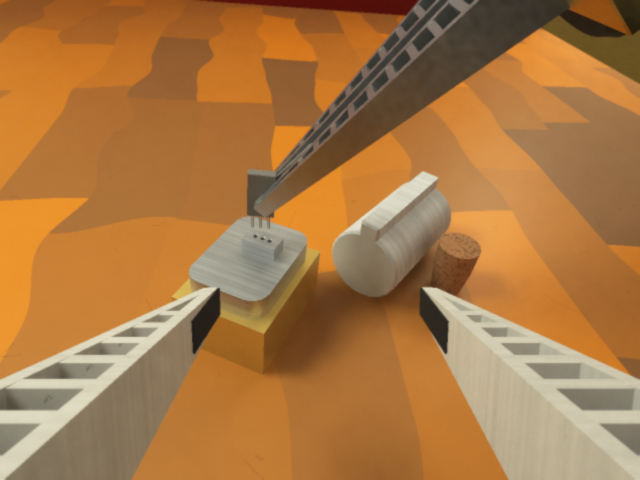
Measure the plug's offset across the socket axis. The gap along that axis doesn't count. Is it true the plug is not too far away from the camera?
No
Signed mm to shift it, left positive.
-1.0 mm
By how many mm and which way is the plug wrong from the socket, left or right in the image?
1.0 mm left
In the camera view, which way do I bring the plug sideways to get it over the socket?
To the right
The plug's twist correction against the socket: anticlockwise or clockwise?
The twist correction is clockwise.
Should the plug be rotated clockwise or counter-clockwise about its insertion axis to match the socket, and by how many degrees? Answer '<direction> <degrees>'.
clockwise 22
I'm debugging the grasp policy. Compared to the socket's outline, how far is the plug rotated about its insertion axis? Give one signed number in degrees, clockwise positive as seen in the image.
-22°
